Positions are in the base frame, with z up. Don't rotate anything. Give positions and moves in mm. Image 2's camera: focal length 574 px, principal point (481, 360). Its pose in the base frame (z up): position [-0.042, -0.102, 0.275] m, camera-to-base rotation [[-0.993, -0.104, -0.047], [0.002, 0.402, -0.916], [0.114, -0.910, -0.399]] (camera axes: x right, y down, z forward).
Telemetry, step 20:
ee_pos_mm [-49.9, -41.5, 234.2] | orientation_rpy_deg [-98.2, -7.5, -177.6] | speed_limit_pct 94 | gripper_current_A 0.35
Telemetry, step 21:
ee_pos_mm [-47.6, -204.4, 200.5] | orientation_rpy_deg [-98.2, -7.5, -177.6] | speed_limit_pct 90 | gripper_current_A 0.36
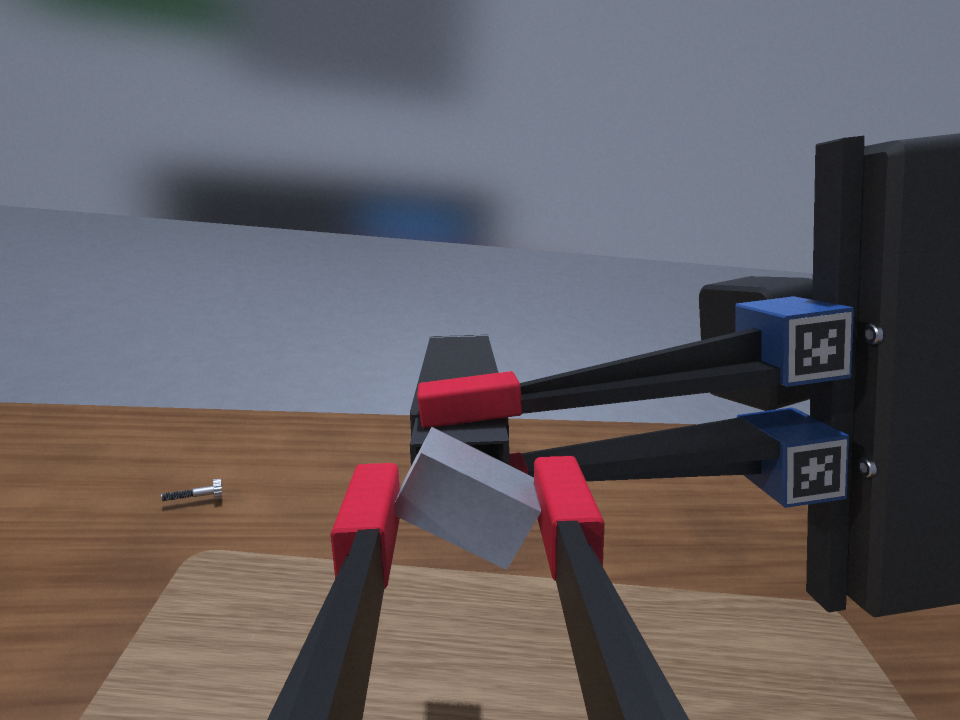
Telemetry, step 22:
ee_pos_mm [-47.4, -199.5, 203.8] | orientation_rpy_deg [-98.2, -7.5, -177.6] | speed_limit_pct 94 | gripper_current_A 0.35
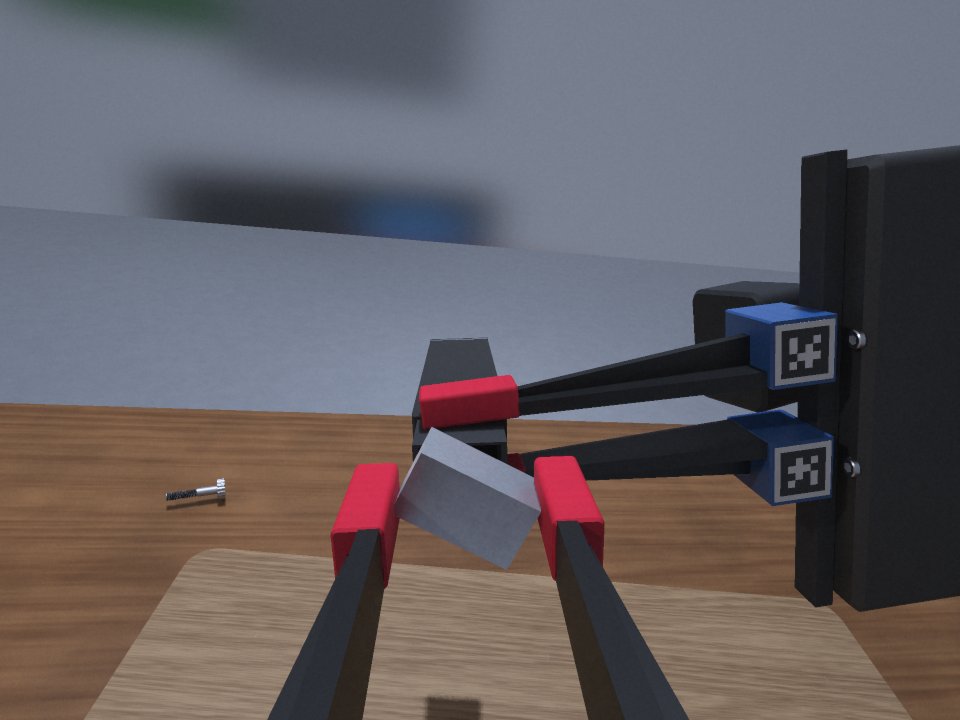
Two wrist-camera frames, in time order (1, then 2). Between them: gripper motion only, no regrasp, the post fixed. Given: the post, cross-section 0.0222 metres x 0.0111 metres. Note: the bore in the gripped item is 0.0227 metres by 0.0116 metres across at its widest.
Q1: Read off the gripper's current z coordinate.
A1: 203.8
